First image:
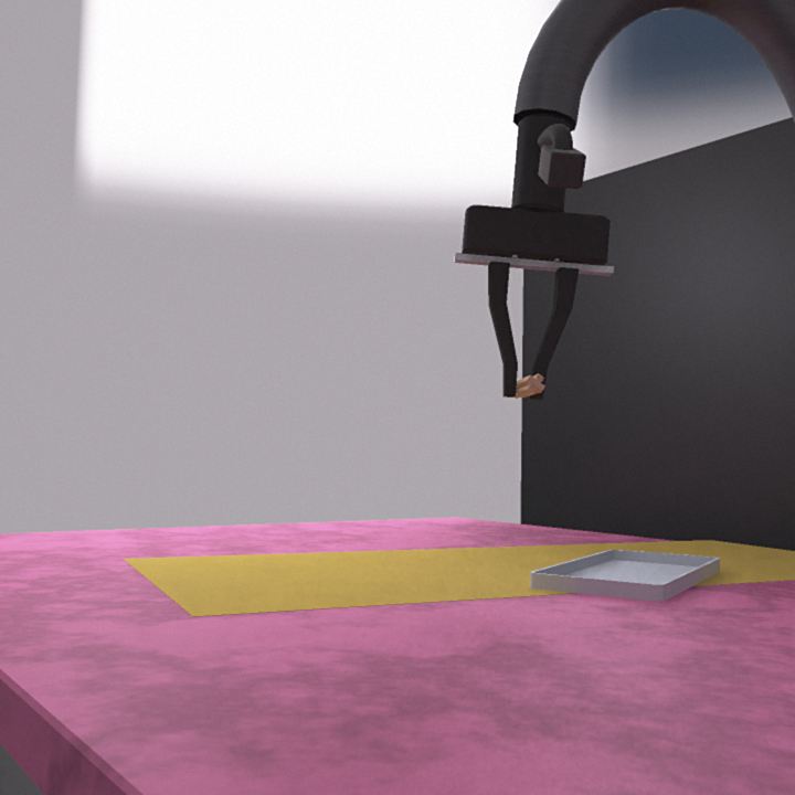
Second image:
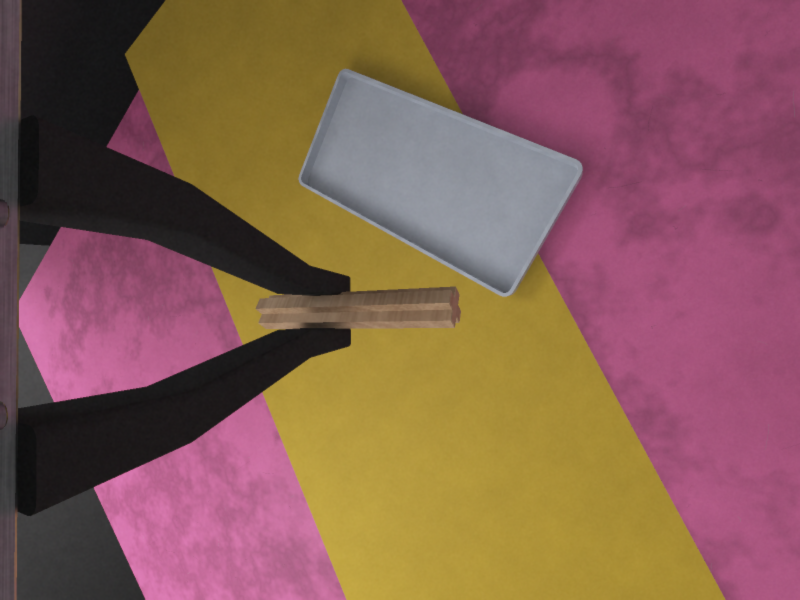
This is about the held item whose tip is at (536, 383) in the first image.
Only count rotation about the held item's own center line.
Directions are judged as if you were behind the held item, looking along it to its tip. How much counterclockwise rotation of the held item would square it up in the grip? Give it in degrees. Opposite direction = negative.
-31.0
